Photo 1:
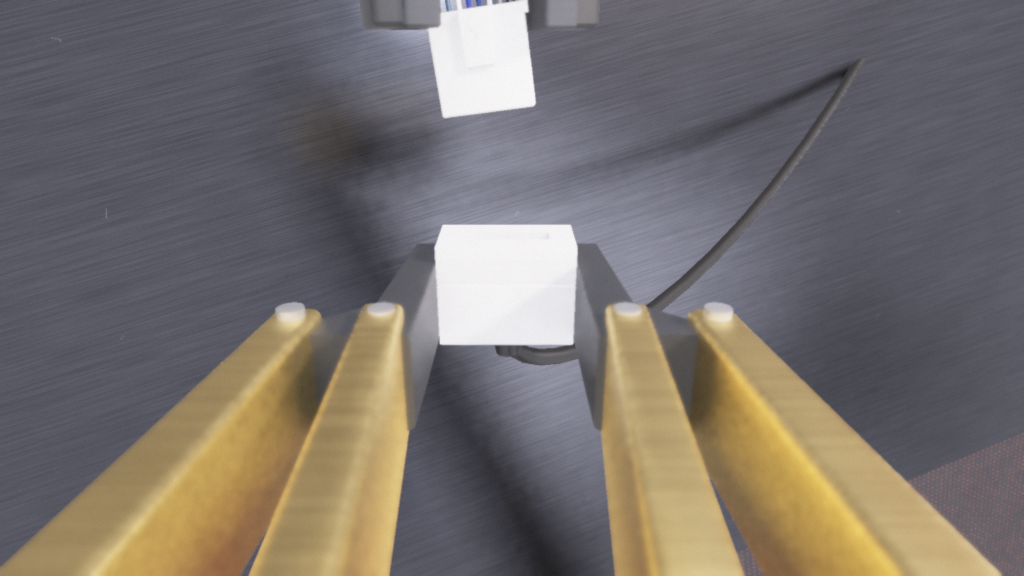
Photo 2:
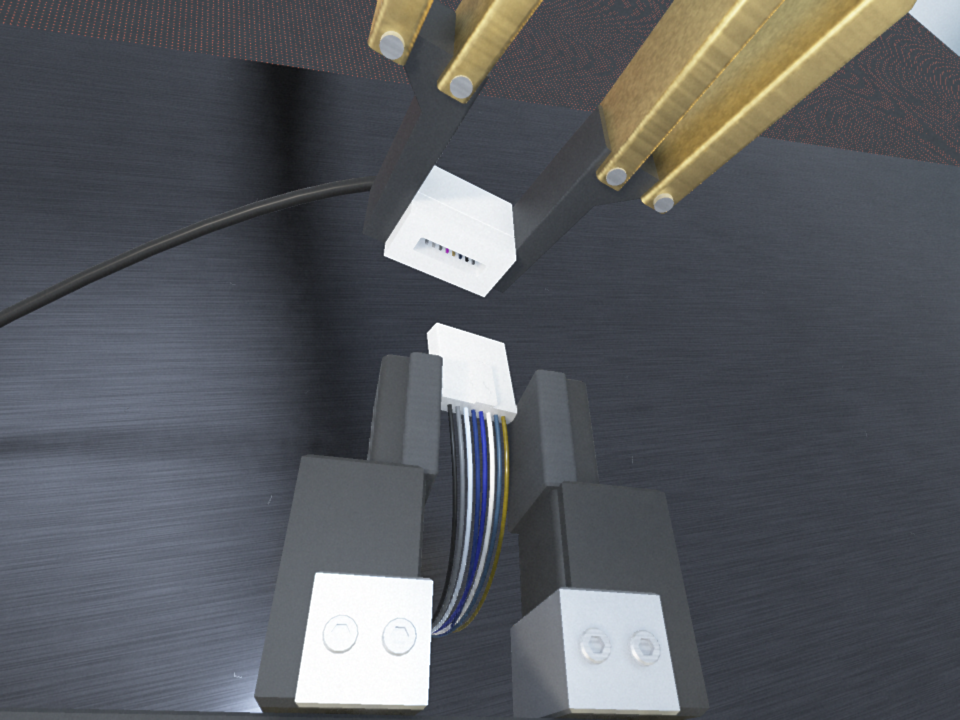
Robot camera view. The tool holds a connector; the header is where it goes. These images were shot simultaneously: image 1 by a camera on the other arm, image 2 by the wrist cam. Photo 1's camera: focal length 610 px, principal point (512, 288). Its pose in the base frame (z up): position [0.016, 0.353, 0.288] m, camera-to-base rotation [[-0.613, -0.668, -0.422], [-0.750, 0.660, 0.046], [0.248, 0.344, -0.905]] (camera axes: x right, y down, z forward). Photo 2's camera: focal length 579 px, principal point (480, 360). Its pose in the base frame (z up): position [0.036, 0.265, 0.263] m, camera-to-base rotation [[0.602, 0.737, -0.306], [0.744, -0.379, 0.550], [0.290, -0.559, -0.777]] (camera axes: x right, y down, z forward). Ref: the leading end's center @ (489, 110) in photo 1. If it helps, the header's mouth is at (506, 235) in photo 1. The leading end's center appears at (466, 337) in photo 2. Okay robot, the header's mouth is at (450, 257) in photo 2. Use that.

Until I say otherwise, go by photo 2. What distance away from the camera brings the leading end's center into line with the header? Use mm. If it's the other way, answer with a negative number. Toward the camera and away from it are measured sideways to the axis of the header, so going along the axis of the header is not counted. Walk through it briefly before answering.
Photo 2: leading end at (466, 337), header at (450, 257)
Photo 1: leading end at (489, 110), header at (506, 235)
Let g be the gap along the axis, d the offset away from photo 2's camera, and s the offset to the right in photo 2
s ≈ 4.2 mm
In photo 2 it looks 18.2 mm out along the axis: 0.67 g + 0.74 d - 0.01 s = 18.2
In photo 1 it looks 25.6 mm out along the axis: 0.95 g + 0.28 d - 0.15 s = 25.6
Solving: g = 27.8 mm, d = -0.5 mm
Answer: 0.5

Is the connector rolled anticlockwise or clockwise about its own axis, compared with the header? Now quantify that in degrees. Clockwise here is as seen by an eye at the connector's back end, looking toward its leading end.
3° clockwise

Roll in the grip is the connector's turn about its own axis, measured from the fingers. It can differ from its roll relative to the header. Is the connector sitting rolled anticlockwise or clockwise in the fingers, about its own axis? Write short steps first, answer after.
Across its leading end, its midline runs from (431, 327) to (499, 347)
Square in the fingers, that would run from (426, 336) to (505, 339)
So it's rolled about 21° clockwise
Answer: Clockwise

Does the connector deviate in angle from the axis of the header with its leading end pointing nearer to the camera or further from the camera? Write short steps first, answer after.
Leading end at (466, 337)
10 mm back along its center line: (471, 374)
If it were straight, that would be at (466, 372)
The difference has a component of 1.9 px further from the camera
At about 2.69 px/mm, that's 1.9 / 2.69 = 0.7 mm
Its back end leans asin(0.7 / 10) = 4° that way, so its leading end points nearer to the camera
Answer: Nearer

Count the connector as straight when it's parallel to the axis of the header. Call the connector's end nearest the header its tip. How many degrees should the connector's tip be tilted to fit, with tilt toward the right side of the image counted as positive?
7°

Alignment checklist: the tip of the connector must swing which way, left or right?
right

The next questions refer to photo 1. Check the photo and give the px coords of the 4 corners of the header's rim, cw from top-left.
(464, 232), (548, 232), (549, 239), (462, 239)

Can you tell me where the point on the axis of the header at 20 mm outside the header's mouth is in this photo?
(506, 147)

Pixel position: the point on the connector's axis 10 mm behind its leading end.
(482, 59)

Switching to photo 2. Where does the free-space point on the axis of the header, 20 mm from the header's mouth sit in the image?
(449, 314)

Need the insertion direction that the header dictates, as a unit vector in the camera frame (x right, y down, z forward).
[-0.02, -0.79, 0.61]

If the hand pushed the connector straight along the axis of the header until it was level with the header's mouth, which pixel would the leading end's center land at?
(466, 256)

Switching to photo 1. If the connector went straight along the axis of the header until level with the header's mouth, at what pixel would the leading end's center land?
(491, 239)

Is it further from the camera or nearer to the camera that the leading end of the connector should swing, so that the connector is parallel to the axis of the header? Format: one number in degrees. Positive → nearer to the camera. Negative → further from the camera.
-1
